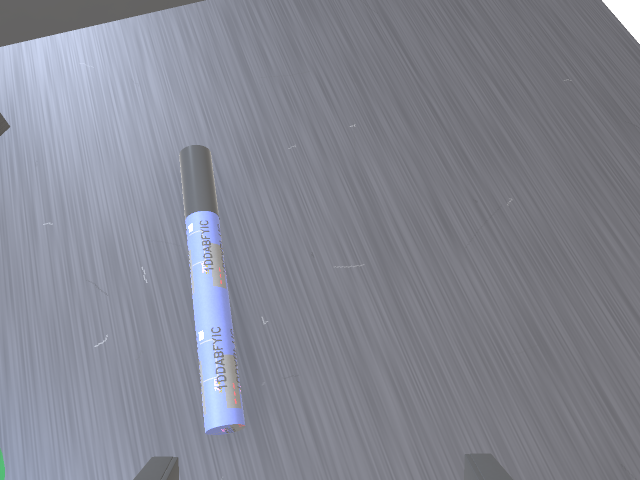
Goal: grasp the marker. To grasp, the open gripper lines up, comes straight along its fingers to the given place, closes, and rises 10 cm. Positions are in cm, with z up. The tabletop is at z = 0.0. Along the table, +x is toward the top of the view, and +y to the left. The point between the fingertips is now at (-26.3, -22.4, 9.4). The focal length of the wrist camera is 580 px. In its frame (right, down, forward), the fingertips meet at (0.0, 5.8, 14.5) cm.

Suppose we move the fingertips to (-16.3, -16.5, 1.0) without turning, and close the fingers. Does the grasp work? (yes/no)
yes
